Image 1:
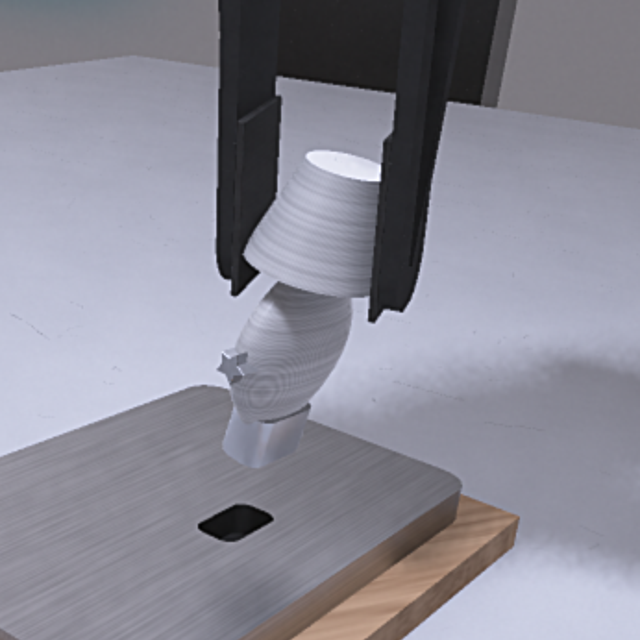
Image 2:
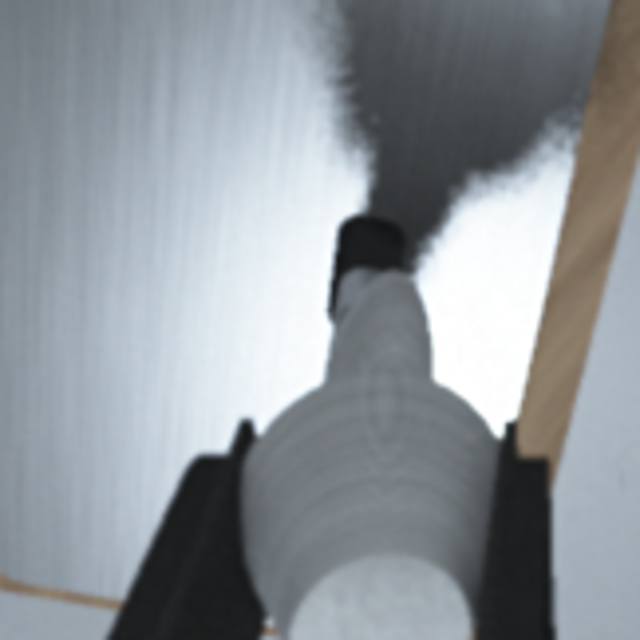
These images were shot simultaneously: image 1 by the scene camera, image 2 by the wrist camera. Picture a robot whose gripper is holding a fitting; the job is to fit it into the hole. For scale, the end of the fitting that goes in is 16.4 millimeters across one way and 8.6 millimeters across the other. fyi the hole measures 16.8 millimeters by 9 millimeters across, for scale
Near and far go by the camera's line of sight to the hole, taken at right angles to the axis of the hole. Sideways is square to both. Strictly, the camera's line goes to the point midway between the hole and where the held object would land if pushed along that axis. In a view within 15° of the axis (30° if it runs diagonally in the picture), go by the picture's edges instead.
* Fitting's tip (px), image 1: (259, 449)
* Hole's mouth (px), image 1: (236, 522)
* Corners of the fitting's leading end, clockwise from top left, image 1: (217, 448), (266, 429), (300, 449), (252, 470)
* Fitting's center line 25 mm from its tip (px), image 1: (297, 329)
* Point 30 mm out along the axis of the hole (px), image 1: (257, 374)
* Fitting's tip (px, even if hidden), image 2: (367, 332)
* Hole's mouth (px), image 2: (365, 277)
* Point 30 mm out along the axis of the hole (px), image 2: (324, 381)
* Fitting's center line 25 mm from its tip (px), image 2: (372, 441)
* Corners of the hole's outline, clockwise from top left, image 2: (338, 208), (409, 224), (389, 342), (322, 328)
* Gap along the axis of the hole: 16.1 mm
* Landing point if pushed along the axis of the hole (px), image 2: (385, 281)
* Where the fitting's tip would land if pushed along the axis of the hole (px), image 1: (248, 527)
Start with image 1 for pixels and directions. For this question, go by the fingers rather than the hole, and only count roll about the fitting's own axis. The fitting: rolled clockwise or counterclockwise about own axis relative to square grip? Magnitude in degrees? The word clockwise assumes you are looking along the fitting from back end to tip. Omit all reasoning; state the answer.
16.0 degrees clockwise
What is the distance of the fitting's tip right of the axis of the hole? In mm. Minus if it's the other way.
+2.4
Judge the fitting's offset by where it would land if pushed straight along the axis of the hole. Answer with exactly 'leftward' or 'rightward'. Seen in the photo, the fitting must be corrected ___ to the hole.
leftward
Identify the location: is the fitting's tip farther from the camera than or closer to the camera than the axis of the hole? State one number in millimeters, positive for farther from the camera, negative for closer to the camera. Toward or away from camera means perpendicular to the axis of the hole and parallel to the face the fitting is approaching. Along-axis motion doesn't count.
-1.2
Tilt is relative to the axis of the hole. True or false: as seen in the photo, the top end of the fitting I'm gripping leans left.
False
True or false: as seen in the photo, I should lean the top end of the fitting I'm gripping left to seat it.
True
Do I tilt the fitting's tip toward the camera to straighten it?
Yes.
